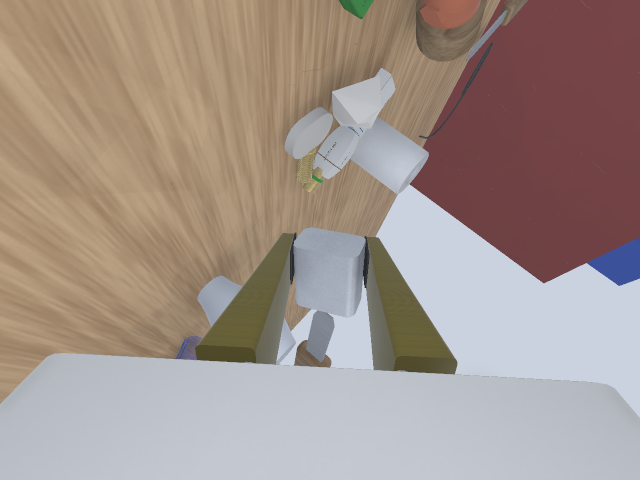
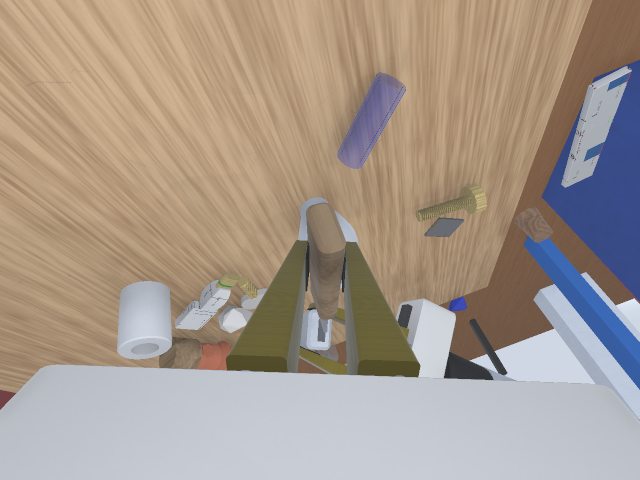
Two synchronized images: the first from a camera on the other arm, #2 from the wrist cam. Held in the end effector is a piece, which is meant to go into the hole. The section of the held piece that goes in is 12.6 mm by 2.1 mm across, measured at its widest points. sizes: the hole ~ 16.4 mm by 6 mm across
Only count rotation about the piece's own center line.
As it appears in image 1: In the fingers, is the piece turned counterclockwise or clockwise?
Clockwise
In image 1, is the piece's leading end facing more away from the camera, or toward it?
Toward
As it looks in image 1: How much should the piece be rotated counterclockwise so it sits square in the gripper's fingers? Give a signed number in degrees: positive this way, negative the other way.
+19
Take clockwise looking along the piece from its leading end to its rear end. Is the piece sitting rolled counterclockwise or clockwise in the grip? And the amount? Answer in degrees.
19° clockwise
